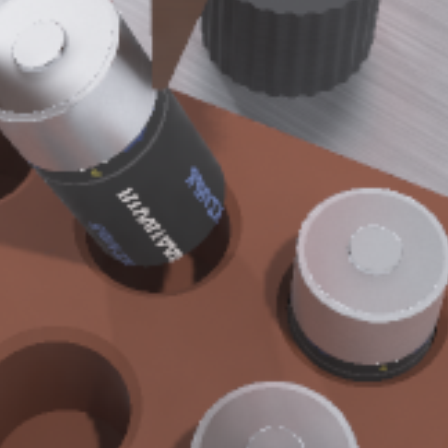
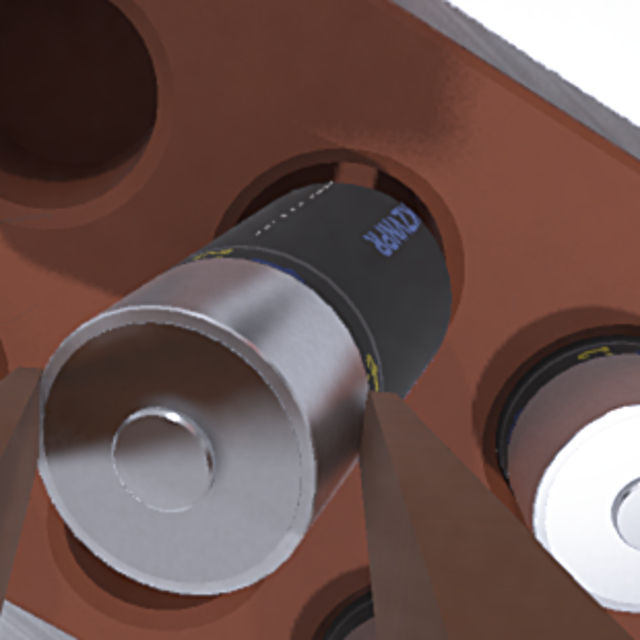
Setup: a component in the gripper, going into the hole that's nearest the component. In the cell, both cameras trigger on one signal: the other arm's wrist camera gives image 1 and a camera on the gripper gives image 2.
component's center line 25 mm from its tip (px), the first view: [104, 131]
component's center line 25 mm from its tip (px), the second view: [267, 362]
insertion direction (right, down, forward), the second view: [0.08, -0.38, 0.92]
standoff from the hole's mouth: 0.73 cm
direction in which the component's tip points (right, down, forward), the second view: [0.42, -0.35, 0.84]
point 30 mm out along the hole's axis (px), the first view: [155, 129]
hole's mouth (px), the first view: [157, 223]

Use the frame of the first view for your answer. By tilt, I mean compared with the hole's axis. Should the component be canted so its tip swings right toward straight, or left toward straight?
Left

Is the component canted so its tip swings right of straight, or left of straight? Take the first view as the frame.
Right
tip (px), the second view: [339, 294]
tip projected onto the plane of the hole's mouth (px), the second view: [335, 276]

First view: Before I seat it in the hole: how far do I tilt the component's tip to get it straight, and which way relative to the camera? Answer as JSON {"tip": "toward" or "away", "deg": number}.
{"tip": "toward", "deg": 2}

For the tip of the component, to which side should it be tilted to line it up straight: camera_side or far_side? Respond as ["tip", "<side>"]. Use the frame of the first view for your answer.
["tip", "camera_side"]
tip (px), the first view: [157, 202]
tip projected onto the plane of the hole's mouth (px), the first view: [158, 223]
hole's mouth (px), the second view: [334, 276]
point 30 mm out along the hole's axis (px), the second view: [353, 359]
